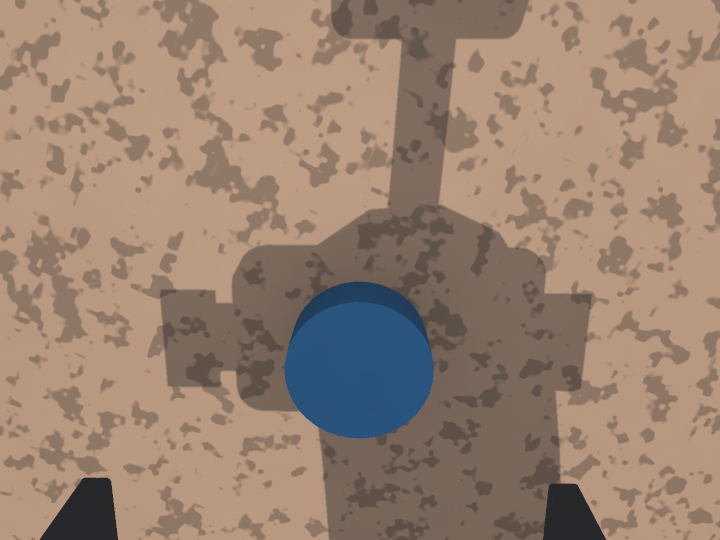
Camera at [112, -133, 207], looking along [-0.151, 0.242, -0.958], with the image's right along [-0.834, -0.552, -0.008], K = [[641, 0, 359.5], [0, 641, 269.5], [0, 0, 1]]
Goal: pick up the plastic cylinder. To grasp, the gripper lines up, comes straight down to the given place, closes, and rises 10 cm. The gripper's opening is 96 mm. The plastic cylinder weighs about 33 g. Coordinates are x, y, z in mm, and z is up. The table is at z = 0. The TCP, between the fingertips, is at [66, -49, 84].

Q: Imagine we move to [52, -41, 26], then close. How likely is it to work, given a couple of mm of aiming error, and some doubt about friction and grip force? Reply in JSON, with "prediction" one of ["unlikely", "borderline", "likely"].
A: {"prediction": "unlikely"}

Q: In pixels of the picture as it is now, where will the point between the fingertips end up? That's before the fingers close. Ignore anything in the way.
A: [365, 437]

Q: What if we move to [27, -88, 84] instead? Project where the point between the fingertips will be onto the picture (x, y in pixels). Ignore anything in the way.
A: [574, 478]

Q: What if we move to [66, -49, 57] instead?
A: [335, 453]
